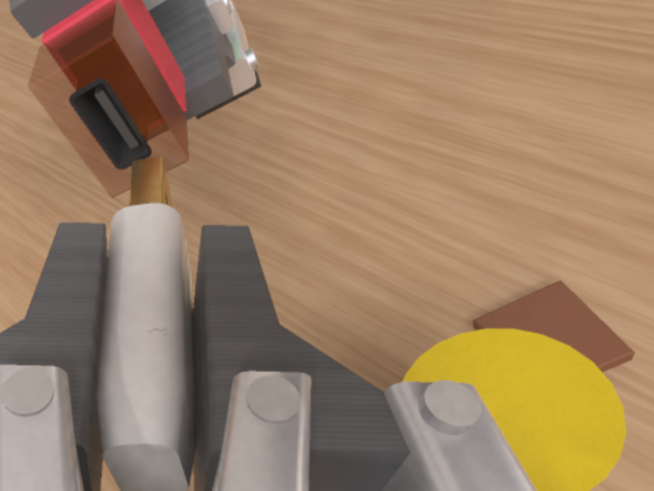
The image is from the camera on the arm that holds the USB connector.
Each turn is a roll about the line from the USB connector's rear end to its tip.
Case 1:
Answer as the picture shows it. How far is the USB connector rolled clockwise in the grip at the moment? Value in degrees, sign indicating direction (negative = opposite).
-10.8
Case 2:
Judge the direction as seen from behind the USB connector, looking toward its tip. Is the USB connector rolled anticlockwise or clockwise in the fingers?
Anticlockwise
